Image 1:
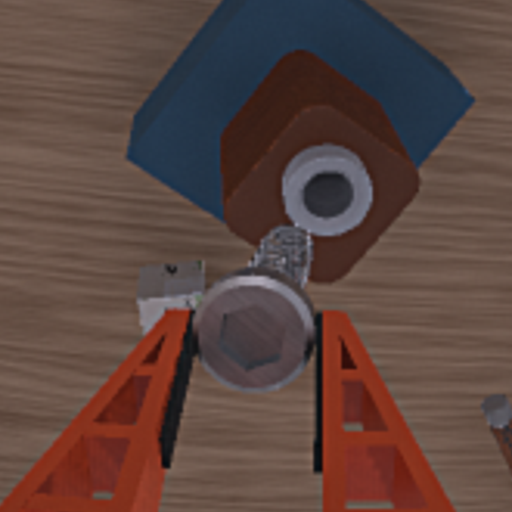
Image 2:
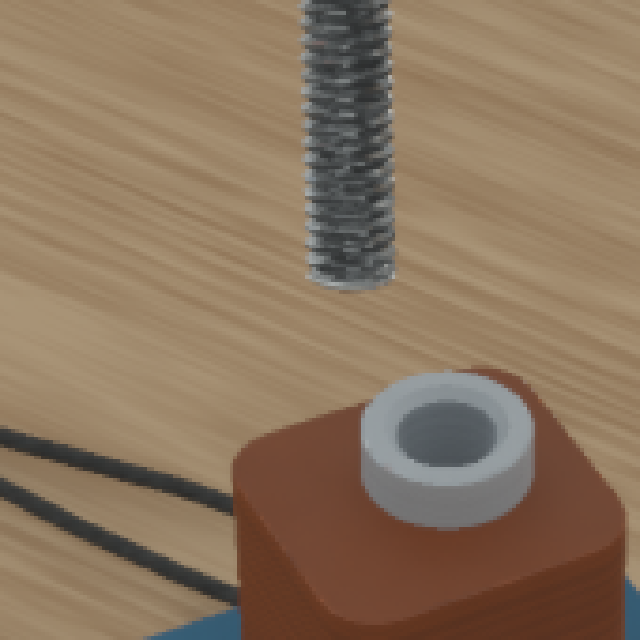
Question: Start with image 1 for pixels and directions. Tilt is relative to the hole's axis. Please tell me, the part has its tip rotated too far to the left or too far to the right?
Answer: Too far to the right.
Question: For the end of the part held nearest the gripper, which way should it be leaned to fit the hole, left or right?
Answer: right
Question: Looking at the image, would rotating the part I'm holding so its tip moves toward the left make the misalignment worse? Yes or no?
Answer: No
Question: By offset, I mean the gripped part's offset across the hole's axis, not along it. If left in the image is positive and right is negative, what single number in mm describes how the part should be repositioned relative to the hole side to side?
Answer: -12.5 mm
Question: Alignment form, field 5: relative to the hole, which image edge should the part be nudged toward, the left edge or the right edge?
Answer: Right edge
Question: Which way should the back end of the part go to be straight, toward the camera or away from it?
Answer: Away from the camera, by 21°.
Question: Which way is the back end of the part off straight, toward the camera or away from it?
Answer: Toward the camera, by 21°.
